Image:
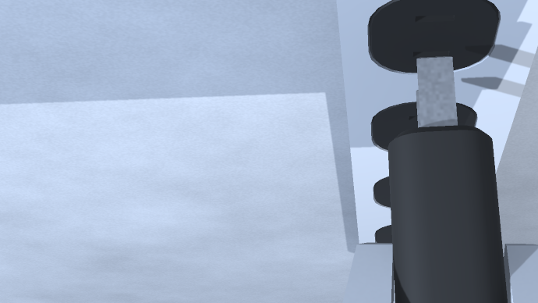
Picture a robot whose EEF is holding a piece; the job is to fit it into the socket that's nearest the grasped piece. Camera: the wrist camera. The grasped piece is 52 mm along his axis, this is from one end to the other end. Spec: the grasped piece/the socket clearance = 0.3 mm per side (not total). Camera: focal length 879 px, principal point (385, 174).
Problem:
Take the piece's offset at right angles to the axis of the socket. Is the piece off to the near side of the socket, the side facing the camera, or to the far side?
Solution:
far
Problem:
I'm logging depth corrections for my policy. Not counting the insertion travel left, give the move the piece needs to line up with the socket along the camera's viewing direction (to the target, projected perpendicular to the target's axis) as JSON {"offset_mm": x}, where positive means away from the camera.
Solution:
{"offset_mm": -4.9}
